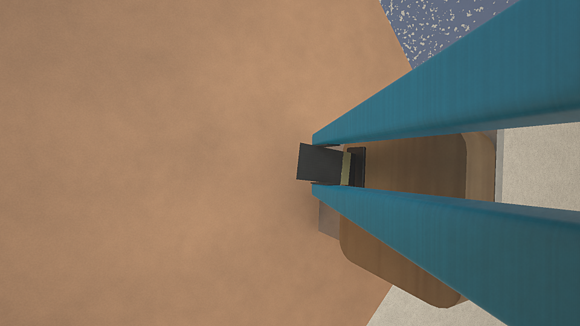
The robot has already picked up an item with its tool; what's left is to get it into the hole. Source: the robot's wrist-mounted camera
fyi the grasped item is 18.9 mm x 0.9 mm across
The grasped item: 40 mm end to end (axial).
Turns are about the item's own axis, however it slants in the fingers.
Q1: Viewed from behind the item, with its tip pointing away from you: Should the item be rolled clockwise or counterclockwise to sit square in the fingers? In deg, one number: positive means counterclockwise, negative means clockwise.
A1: 0
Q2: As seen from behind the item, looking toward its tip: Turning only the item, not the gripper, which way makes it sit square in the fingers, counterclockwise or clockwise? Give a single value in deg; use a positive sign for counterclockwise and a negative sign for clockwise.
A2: 0
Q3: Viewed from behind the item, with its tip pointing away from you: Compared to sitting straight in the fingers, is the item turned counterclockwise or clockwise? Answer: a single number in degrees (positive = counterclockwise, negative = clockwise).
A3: 0
